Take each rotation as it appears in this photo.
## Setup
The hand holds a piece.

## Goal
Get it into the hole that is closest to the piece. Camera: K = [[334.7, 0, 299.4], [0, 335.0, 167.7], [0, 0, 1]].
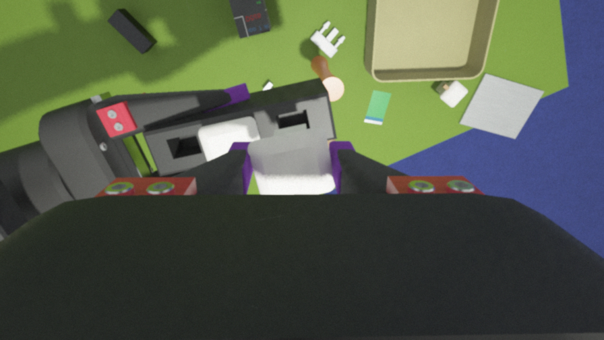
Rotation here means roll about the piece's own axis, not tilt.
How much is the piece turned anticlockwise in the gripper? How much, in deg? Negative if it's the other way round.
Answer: 12
